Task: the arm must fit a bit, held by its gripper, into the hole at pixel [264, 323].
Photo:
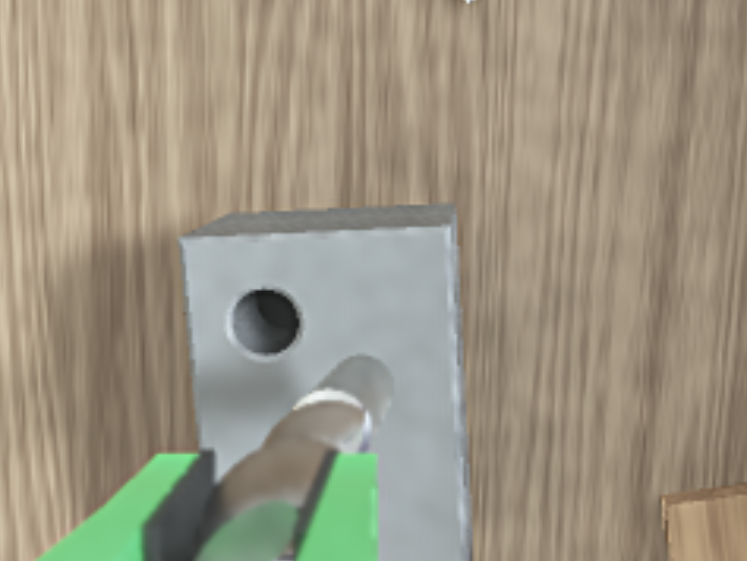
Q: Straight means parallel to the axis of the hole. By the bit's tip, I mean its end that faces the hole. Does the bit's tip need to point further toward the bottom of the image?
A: No

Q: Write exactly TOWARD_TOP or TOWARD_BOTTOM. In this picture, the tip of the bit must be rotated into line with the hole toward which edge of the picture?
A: TOWARD_TOP

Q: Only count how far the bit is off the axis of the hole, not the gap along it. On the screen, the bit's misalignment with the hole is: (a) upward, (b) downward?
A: (b) downward

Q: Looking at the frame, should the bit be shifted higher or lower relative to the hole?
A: Higher

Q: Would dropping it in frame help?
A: No

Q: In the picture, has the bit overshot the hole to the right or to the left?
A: It has overshot to the right.
